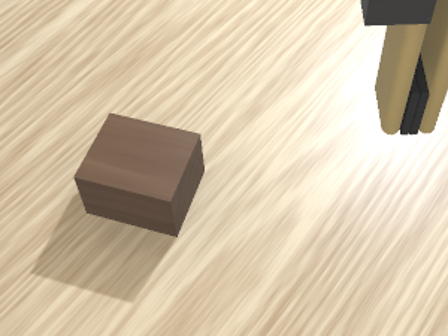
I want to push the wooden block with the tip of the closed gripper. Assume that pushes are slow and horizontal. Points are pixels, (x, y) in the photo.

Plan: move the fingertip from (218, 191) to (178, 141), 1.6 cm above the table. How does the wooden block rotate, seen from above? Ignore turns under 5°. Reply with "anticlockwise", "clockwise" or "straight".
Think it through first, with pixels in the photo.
In the photo, it goes mostly up.
The center of mass is at (142, 173).
The push's line passes right of the center of mass.
Pushing up, right of the center of mass, turns it counterclockwise.
Answer: anticlockwise
